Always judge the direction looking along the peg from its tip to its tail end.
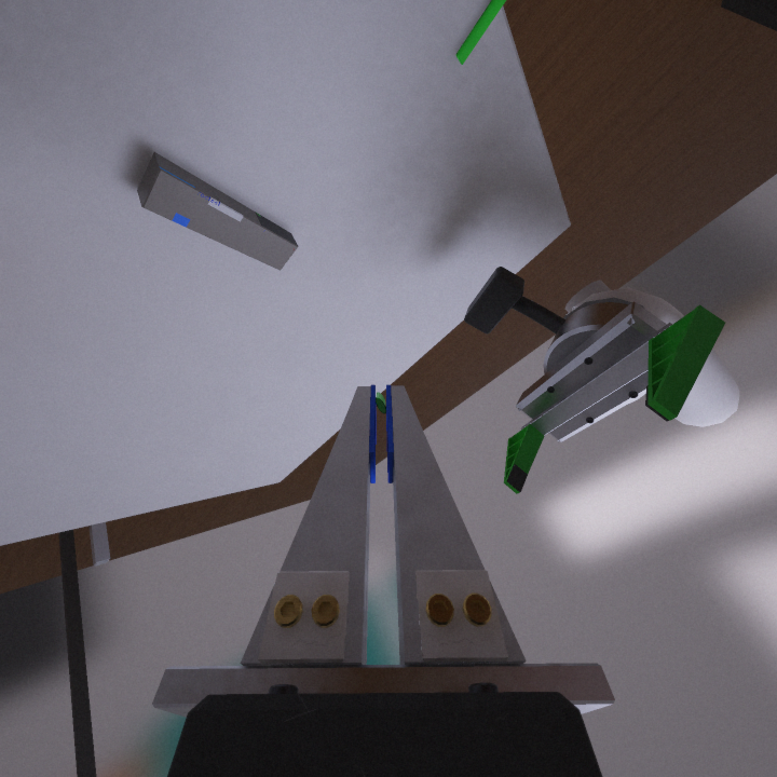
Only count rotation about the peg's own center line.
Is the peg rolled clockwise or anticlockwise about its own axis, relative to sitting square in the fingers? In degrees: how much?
Clockwise, 29 degrees
